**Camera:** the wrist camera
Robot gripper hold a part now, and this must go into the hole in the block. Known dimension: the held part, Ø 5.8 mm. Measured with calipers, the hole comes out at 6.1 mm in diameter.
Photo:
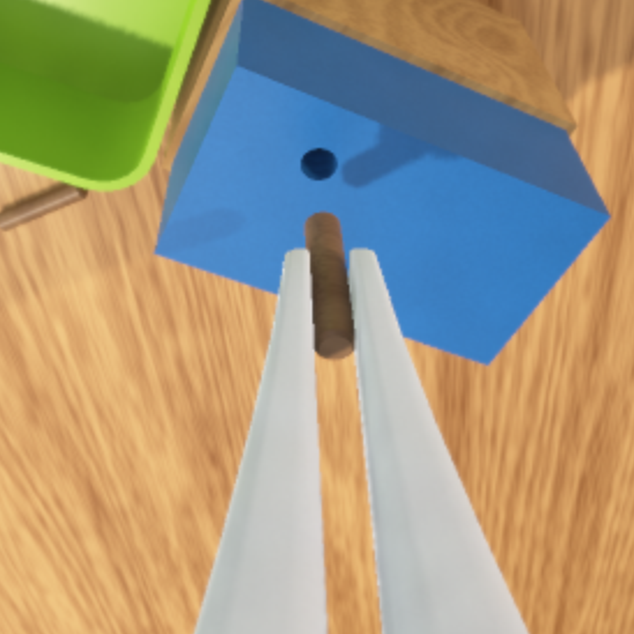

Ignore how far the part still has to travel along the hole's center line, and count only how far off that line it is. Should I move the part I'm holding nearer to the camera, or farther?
I should move it nearer.
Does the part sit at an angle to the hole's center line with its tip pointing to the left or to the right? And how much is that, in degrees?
Left, 2°
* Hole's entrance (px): (318, 164)
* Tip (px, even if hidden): (322, 224)
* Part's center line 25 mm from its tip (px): (333, 333)
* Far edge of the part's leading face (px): (322, 235)
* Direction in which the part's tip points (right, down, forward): [-0.04, -0.62, 0.78]
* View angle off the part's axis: 37°
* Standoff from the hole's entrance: 8.8 mm
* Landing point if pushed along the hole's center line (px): (320, 193)
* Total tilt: 2°
